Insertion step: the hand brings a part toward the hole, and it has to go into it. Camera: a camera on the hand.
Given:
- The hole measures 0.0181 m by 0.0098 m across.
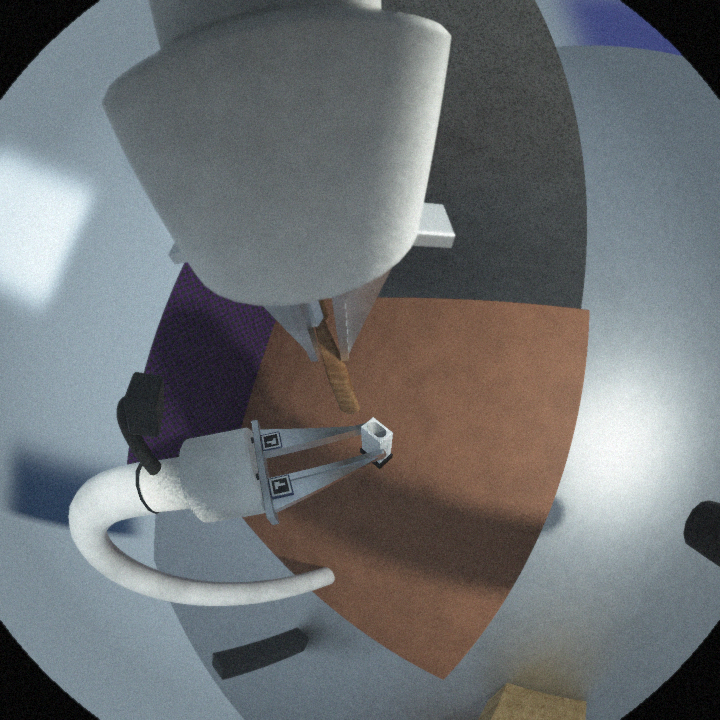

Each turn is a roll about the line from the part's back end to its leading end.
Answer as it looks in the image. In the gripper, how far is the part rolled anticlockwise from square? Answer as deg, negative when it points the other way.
-14
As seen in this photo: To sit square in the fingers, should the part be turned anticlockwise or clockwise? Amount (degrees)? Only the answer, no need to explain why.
14° anticlockwise
